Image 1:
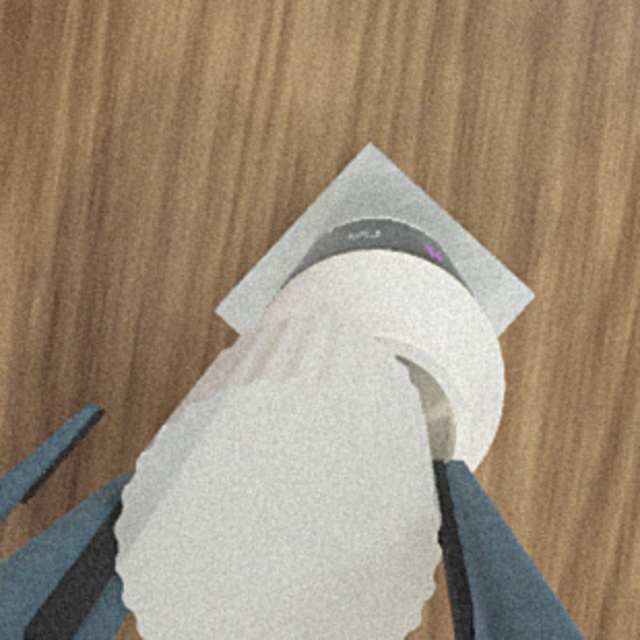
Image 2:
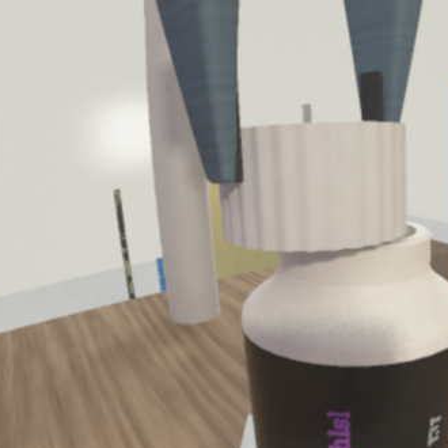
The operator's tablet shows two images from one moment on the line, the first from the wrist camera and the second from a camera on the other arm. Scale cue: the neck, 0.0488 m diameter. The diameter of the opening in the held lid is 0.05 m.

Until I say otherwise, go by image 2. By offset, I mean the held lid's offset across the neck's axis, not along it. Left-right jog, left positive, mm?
-12 mm
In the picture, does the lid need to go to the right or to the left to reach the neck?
It needs to go to the right.
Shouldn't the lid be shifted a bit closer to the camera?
No
